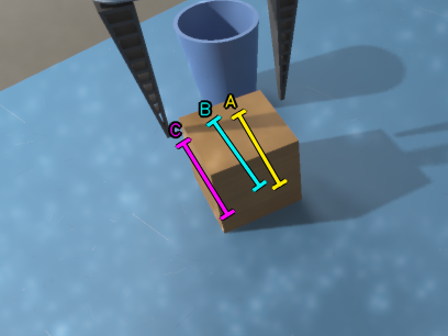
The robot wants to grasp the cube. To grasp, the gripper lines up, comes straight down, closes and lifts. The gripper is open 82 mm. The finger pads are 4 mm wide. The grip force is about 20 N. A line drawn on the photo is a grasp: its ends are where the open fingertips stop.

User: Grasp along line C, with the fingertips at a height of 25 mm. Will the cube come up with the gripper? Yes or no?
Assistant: Yes
